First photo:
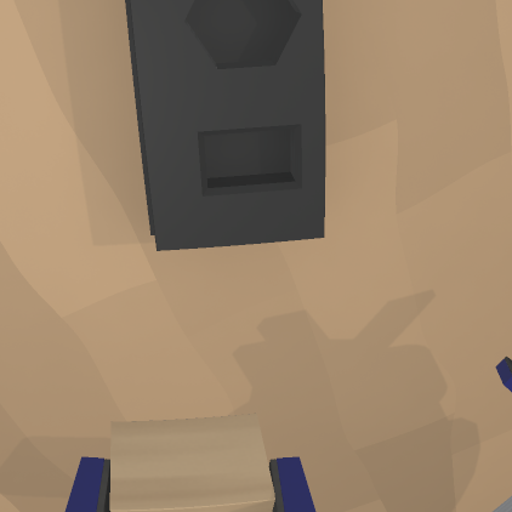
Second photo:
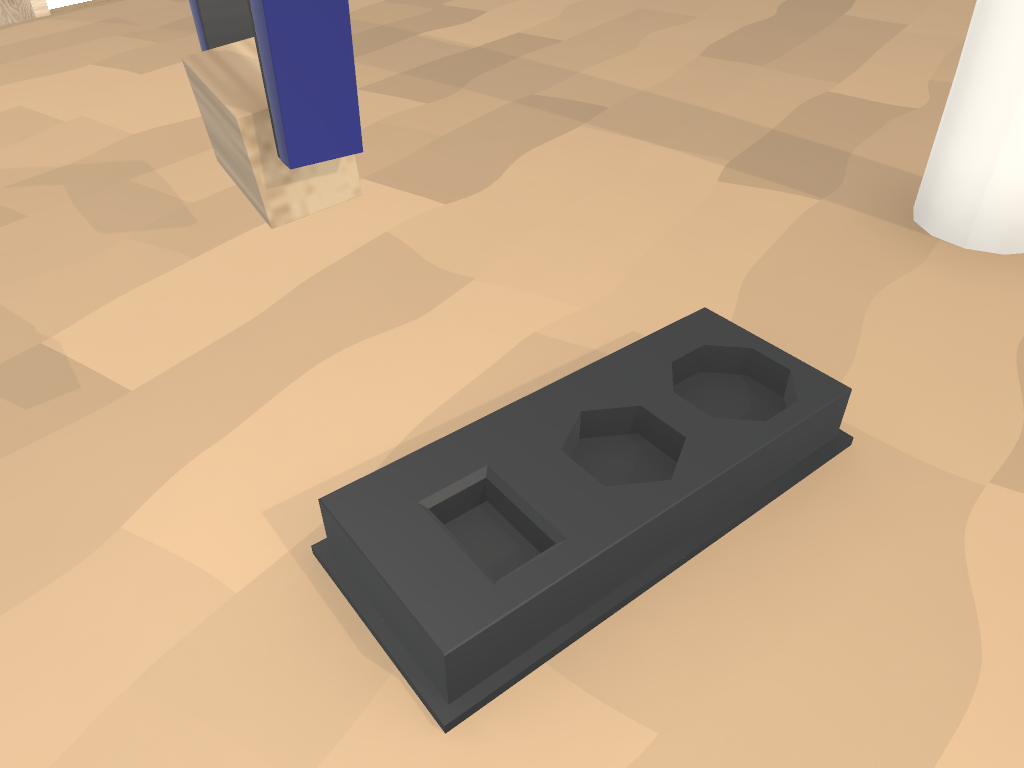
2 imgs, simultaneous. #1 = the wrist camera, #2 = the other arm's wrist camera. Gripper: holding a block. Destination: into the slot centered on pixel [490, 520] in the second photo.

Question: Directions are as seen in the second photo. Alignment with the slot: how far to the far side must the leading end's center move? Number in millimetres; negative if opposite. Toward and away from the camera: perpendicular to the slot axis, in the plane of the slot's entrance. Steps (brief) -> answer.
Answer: The second photo: leading end at [287, 177], slot at [490, 520]
The first photo: leading end at [184, 442], slot at [251, 160]
Let g be the gap along the axis, d the offset away from the second photo's camera, and s the offset to the right in the second photo
s ≈ -34.6 mm
In the second photo it looks 64.5 mm out along the axis: 0.67 g + 0.73 d + 0.09 s = 64.5
In the first photo it looks 51.9 mm out along the axis: 0.36 g - 0.62 d - 0.7 s = 51.9
Solving: g = 91.6 mm, d = 8.5 mm
Answer: -8.5

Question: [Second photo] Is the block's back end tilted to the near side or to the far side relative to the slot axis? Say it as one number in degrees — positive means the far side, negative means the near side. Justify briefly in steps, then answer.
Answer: If it were straight, the block would be seen about 68° from end-on
It's seen about 61° from end-on
Its back end leans 68 - 61 = 7° to the near side, so its leading end points to the far side
Answer: -7

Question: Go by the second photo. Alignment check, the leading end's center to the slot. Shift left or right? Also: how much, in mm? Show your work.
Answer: Leading end at [287, 177], slot at [490, 520]
Gap along the axis ≈ 91.7 mm
Pushed straight in, it lands at [352, 515]
Its miss has a component of 136.4 px left
Scale that way ≈ 3.94 px/mm
Offset = 136.4 / 3.94 = 34.6 mm
Answer: Right, 34.6 mm

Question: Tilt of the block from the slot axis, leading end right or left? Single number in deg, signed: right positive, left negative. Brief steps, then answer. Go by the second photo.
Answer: Leading end at [287, 177]
20 mm back along its center line: [257, 72]
If it were straight, that would be at [266, 67]
The difference has a component of 7.9 px left
At about 6.06 px/mm, that's 7.9 / 6.06 = 1.3 mm
Its back end leans asin(1.3 / 20) = 4° that way, so its leading end points right
Answer: 4

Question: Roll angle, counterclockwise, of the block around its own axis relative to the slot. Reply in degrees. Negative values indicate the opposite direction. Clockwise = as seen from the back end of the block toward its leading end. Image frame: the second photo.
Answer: -5

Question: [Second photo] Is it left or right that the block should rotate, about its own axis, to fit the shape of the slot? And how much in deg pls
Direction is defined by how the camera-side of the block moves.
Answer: Right, 5°
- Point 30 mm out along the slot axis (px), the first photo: [262, 197]
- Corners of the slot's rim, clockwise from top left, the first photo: [204, 137], [295, 130], [296, 183], [208, 190]
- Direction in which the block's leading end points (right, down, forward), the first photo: [-0.09, -0.42, 0.91]
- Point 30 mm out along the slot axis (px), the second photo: [487, 432]
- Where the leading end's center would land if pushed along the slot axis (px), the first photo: [186, 238]
